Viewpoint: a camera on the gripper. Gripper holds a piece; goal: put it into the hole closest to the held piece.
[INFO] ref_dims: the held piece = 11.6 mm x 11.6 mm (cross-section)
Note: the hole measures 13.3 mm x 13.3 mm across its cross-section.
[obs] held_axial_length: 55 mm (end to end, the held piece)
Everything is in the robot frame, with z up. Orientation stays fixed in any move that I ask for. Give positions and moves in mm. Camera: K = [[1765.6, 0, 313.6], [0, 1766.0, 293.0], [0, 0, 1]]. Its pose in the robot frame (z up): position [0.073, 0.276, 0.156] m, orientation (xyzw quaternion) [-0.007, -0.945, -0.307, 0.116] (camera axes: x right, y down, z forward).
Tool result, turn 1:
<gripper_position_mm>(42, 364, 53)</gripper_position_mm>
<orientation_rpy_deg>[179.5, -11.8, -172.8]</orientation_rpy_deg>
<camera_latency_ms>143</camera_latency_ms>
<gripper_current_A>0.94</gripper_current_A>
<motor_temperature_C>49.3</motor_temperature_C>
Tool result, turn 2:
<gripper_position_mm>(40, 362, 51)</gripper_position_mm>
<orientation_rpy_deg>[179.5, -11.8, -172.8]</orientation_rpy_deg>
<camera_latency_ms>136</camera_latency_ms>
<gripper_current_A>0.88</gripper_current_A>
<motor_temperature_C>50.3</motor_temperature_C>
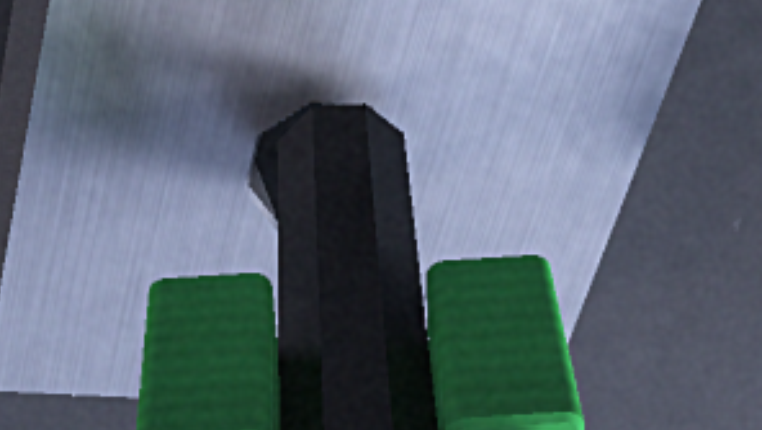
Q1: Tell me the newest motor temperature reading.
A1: 50.3 C
